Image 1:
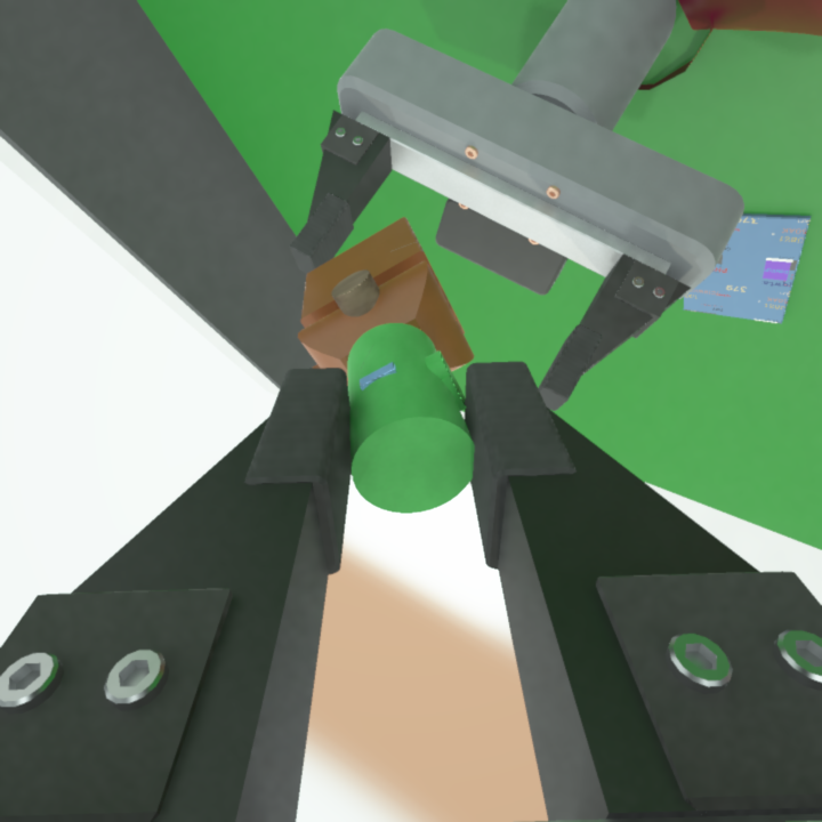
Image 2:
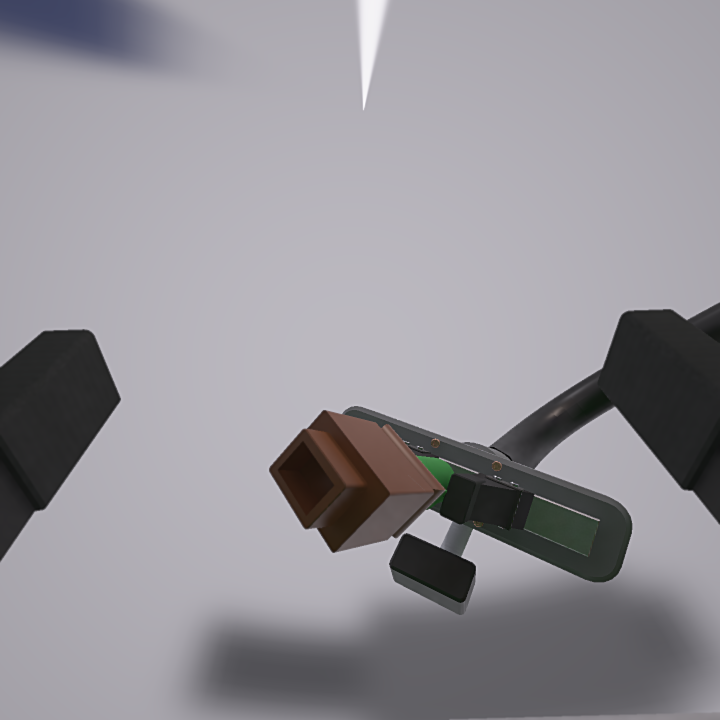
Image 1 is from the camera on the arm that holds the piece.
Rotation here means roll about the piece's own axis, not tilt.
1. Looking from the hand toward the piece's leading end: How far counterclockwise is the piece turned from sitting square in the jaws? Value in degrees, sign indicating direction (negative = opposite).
26.1
